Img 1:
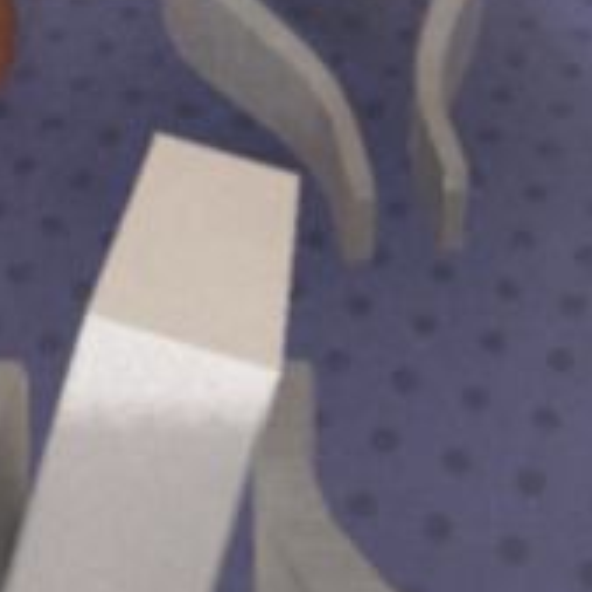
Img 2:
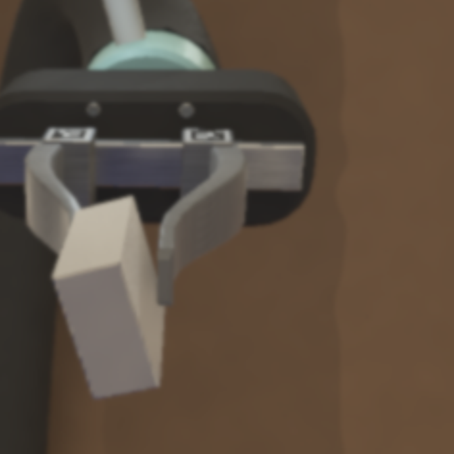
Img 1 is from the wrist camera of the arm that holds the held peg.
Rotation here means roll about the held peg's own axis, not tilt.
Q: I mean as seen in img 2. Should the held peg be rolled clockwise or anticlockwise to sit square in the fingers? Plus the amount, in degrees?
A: 17° clockwise
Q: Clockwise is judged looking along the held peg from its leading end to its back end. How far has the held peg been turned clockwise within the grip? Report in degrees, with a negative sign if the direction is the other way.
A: -17
